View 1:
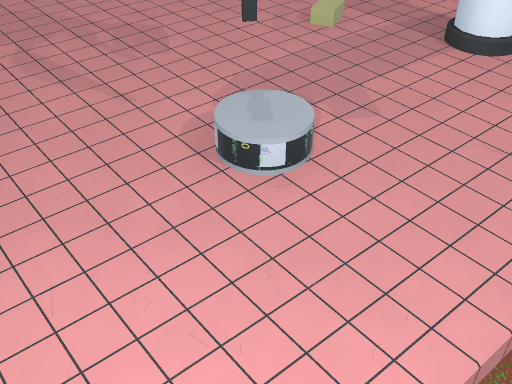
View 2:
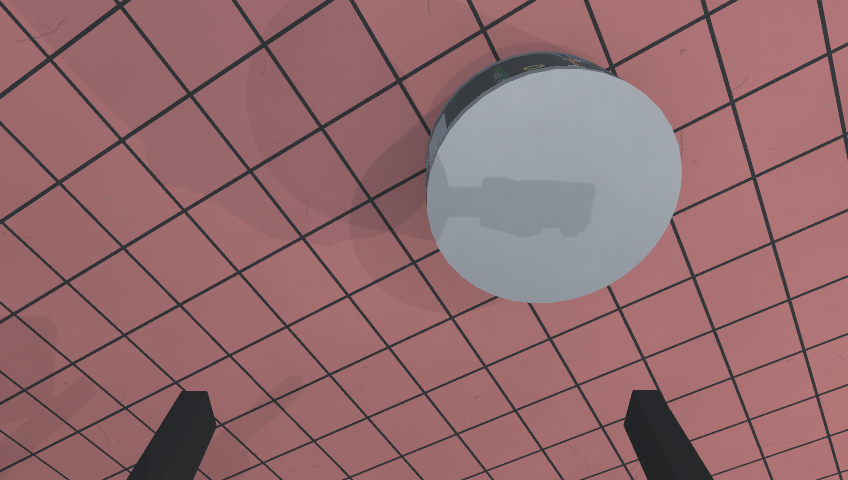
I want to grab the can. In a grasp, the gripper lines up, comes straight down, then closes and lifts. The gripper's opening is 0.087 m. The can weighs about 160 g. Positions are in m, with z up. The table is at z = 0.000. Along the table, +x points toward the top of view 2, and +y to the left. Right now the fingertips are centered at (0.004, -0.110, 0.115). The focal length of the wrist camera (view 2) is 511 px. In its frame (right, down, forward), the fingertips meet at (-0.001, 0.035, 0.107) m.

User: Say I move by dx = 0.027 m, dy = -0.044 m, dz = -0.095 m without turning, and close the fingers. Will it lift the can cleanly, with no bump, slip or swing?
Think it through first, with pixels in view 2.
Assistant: Open fingertips: (422, 144) and (672, 144)
Their height above the table: 0.021 m
Way in: clear.
The fingers overlap it by 0.014 m from their tips.
Width at the pads: 0.082 m
Once gripped, the pads press on it about 10° from head-on.
Weight: about 160 g
Center of mass: (541, 180), 0.014 m horizontally from the middle of where it's gripped
The pads can hold that.
Answer: Yes

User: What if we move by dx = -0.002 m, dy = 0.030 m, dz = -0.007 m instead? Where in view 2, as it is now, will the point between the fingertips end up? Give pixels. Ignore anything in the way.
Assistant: (286, 391)

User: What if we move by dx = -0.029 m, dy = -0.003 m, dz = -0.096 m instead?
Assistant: (427, 279)
